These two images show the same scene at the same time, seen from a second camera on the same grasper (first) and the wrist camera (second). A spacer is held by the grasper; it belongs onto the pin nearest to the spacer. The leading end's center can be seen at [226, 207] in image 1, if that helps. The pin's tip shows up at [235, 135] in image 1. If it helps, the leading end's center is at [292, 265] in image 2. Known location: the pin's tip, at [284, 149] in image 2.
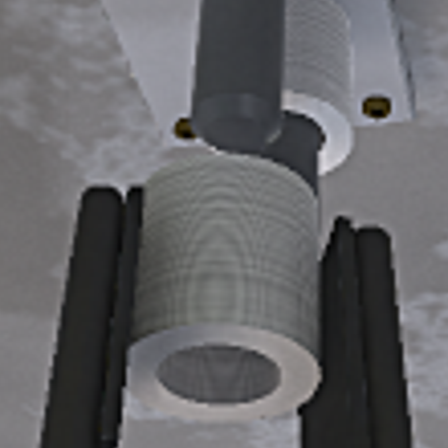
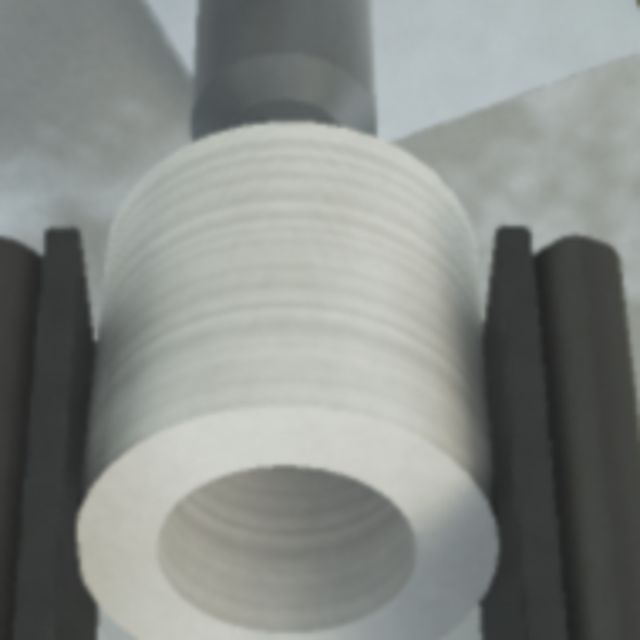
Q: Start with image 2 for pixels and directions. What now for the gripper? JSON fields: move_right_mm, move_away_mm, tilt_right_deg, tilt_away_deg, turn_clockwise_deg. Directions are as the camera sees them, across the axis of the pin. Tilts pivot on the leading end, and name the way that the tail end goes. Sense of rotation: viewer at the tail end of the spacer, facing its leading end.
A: {"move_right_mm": -0.4, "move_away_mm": 0.0, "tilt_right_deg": 1, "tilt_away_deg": -1, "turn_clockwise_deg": 0}
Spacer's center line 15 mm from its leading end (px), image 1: [221, 331]
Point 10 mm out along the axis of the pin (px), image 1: [230, 208]
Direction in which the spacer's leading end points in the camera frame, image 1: [0.02, -0.73, 0.68]
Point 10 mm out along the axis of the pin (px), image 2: [283, 267]
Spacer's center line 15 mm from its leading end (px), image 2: [288, 475]
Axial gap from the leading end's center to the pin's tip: 10 mm
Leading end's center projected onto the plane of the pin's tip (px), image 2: [292, 149]
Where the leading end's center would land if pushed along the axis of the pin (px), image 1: [231, 134]
